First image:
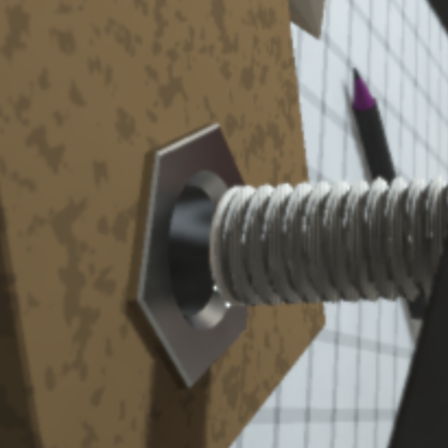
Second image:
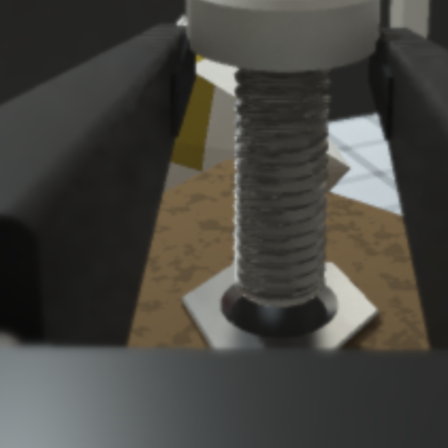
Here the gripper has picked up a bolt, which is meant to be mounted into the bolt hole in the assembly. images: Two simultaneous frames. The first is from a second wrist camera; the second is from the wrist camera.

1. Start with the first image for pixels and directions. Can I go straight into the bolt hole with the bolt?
Yes. It's lined up and straight, so push it straight in.
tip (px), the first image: (234, 246)
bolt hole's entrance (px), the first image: (206, 249)
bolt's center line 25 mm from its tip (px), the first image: (421, 237)
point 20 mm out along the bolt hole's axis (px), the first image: (354, 242)
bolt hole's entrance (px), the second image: (279, 303)
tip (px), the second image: (279, 283)
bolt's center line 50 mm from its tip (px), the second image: (283, 5)
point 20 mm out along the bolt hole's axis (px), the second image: (280, 199)
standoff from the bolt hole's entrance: 3.7 mm
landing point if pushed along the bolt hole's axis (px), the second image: (279, 302)
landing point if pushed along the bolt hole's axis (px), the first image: (207, 247)
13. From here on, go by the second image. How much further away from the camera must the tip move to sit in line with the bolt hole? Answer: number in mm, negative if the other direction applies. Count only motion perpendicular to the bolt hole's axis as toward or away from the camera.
-0.3
